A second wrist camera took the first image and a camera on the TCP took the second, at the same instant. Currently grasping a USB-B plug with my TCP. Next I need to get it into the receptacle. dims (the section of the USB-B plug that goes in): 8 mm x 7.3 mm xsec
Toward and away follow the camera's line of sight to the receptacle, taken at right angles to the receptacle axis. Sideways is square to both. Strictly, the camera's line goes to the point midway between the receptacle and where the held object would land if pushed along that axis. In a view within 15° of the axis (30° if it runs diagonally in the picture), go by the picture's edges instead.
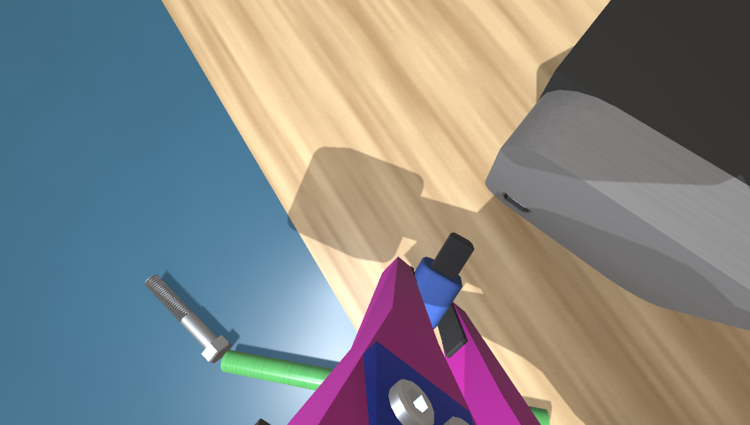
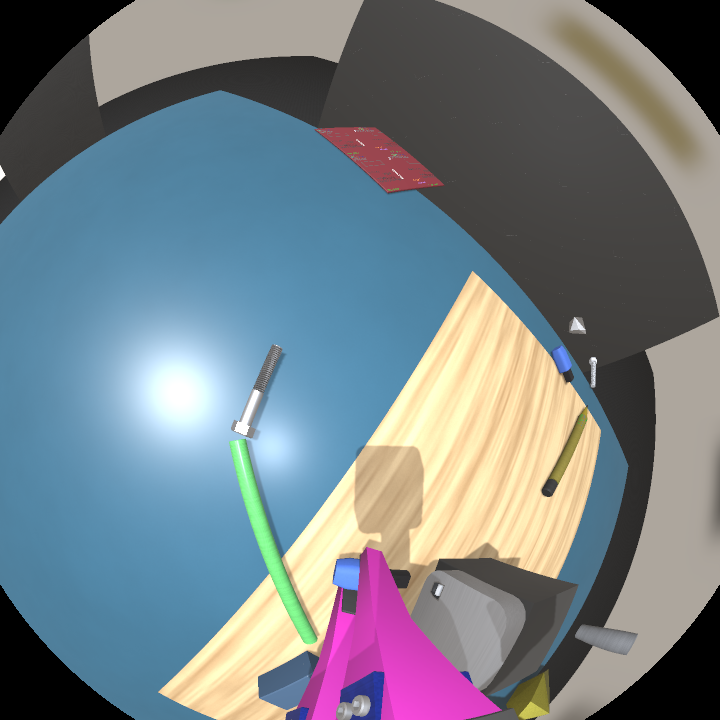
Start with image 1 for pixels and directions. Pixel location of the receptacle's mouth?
(515,203)
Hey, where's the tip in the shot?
(462,239)
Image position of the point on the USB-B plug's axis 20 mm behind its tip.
(430,290)
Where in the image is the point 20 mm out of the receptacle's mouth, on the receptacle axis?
(473,255)
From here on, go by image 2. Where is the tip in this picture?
(407,578)
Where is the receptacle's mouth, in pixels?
(436,590)
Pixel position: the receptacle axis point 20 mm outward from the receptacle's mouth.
(402,590)
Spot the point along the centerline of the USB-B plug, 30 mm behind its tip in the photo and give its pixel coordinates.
(344,572)
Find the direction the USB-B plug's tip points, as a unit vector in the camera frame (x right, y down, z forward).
[0.98, 0.20, 0.01]
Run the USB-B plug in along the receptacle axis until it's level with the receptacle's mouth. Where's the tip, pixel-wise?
(436,578)
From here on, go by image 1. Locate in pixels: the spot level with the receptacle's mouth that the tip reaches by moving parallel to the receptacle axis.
(498,193)
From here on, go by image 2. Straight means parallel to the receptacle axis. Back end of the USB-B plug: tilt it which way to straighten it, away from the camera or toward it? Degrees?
Toward the camera, 15.0°
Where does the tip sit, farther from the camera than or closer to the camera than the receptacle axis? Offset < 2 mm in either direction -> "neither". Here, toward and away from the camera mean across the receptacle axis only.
neither
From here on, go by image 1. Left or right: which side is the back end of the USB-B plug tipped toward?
Right
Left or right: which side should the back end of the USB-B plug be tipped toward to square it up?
Left
